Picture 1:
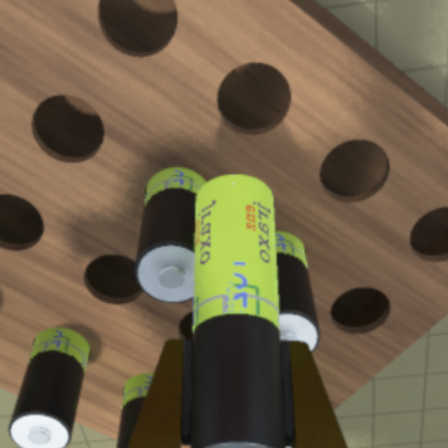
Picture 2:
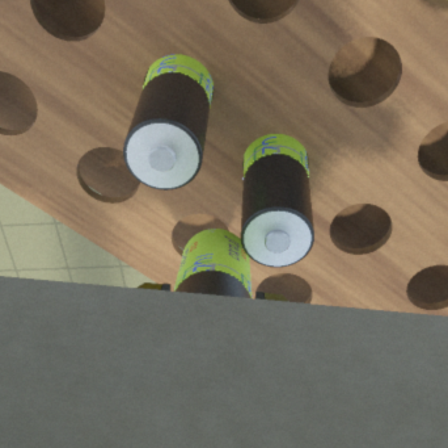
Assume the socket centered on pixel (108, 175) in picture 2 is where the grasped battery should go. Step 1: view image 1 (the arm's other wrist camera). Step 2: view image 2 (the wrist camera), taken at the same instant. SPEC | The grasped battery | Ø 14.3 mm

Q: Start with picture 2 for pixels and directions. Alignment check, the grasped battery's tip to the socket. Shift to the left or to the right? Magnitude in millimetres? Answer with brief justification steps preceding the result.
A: Tip at [215, 260], socket at [108, 175]
Gap along the axis ≈ 22.0 mm
Pushed straight in, it lands at [221, 204]
Its miss has a component of 116.1 px to the right
Scale that way ≈ 4.27 px/mm
Offset = 116.1 / 4.27 = 27.2 mm
Final answer: 27.2 mm left

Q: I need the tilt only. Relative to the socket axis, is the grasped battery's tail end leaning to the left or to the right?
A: left

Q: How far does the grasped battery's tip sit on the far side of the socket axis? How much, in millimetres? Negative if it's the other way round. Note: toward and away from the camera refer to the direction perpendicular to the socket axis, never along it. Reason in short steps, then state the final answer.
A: Picture 2: tip at [215, 260], socket at [108, 175]
Picture 1: tip at [234, 199], socket at [354, 171]
Let g be the gap along the axis, d the offset away from picture 2's camera, and s the offset to the right in picture 2
s ≈ 27.2 mm
In picture 2 it looks 8.9 mm out along the axis: 0.53 g + 0.83 d - 0.13 s = 8.9
In picture 1 it looks -3.3 mm out along the axis: 0.48 g - 0.72 d - 0.49 s = -3.3
Solving: g = 22.2 mm, d = 0.8 mm
Final answer: 0.8

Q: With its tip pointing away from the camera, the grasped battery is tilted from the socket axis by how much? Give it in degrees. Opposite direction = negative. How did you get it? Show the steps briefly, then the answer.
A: If it were straight, the grasped battery would be seen about 37° from end-on
It's seen about 17° from end-on
Its tail end leans 37 - 17 = 20° nearer to the camera, so its tip points further from the camera
Final answer: 20
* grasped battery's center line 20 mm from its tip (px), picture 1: [235, 289]
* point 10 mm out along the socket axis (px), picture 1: [362, 194]
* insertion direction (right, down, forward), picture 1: [0.00, -0.62, 0.78]
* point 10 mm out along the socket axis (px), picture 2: [100, 198]
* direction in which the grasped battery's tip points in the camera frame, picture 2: [0.03, -0.32, 0.95]
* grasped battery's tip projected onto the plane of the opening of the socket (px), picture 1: [231, 148]

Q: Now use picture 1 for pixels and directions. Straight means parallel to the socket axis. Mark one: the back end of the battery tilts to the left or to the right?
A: left

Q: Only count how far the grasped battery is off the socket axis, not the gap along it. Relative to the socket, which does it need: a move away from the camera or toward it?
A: away

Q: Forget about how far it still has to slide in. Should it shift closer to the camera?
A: No
